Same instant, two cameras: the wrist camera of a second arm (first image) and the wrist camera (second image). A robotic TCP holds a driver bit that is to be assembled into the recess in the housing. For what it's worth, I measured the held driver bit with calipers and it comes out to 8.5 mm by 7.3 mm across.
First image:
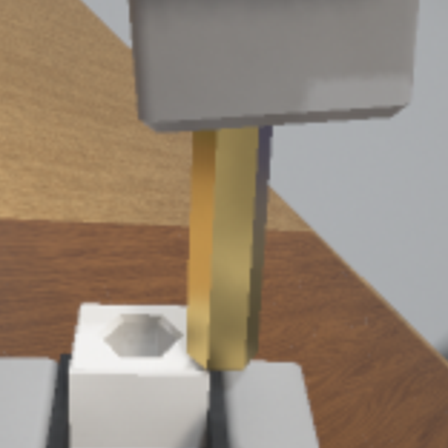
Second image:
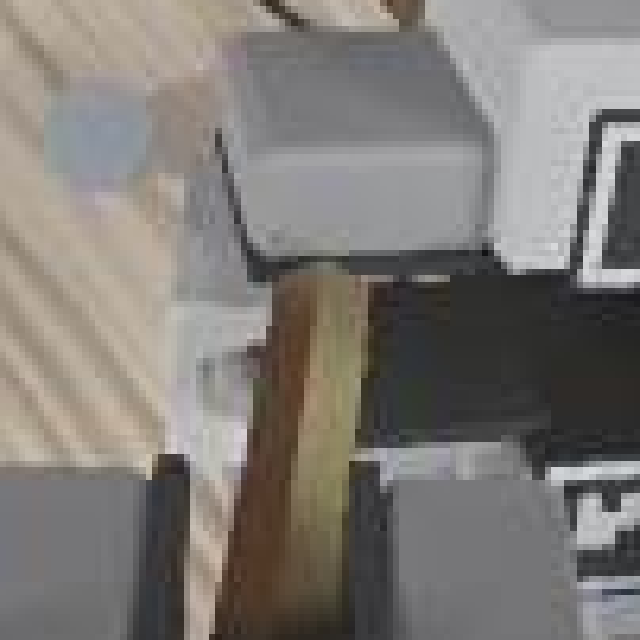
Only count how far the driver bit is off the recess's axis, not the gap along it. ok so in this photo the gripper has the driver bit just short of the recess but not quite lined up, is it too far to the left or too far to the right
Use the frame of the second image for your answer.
too far to the right

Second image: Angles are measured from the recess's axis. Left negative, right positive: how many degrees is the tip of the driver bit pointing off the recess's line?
5°

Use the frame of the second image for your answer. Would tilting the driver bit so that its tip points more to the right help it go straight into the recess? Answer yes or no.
no

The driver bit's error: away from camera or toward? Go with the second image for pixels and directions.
Toward the camera.
